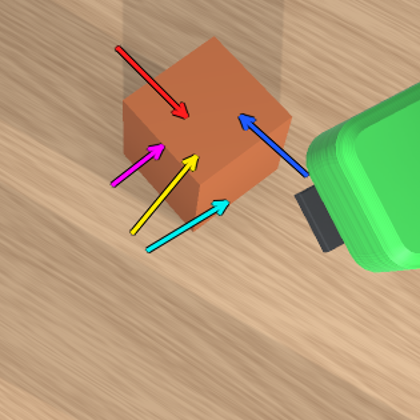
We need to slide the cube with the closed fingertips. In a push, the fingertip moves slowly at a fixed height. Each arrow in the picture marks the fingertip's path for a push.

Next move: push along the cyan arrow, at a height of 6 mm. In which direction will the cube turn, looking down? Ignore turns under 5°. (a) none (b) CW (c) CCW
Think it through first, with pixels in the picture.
The push goes from (148, 249) to (226, 202).
In the picture, it goes mostly right.
The center of mass is at (203, 136). Projected to the push's height, it's at (200, 156).
The push's line passes below the center of mass.
Pushing right, below the center of mass, turns it counterclockwise.
Answer: c
